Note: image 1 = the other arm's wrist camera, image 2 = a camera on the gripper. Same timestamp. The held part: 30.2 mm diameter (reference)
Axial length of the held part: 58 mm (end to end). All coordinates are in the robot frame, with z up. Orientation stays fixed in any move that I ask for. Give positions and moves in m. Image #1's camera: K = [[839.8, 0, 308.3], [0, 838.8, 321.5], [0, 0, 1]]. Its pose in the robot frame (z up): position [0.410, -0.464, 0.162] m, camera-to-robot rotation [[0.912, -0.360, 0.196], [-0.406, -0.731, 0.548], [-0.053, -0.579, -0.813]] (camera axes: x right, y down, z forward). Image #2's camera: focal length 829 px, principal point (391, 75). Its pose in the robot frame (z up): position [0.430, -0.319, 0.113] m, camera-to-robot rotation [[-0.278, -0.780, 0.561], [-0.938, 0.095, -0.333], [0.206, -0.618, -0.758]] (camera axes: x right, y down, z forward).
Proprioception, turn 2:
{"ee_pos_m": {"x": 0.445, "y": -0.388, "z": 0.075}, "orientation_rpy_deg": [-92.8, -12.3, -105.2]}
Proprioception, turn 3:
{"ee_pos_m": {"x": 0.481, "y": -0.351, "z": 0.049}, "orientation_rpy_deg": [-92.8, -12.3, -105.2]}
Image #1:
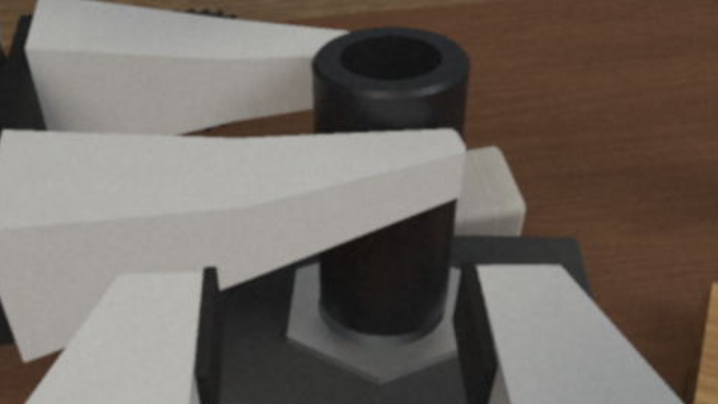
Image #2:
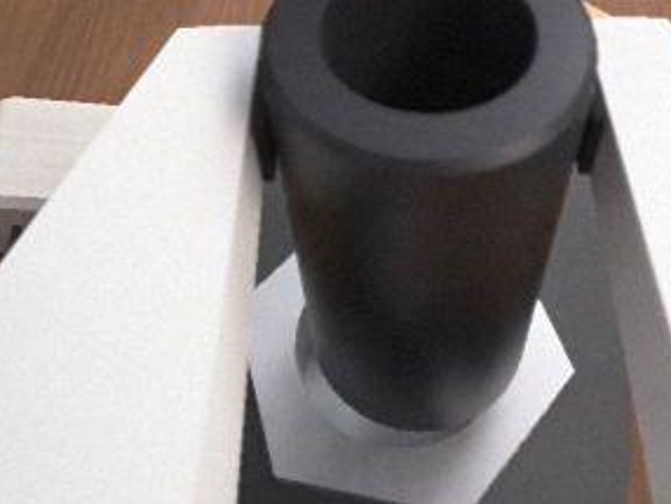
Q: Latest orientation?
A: [-92.8, -12.3, -105.2]
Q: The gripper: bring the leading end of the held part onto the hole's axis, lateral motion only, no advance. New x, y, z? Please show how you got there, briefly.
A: Now at {"x": 0.481, "y": -0.351, "z": 0.049}
Move by {"x": 0.001, "y": 0.002, "z": -0.001}
x: 0.481 + 0.001 = 0.482
y: -0.351 + 0.002 = -0.349
z: 0.049 - 0.001 = 0.048
Final answer: {"x": 0.482, "y": -0.349, "z": 0.048}
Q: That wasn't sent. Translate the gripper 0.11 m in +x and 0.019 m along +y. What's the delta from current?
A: {"x": 0.110, "y": 0.019, "z": 0.000}
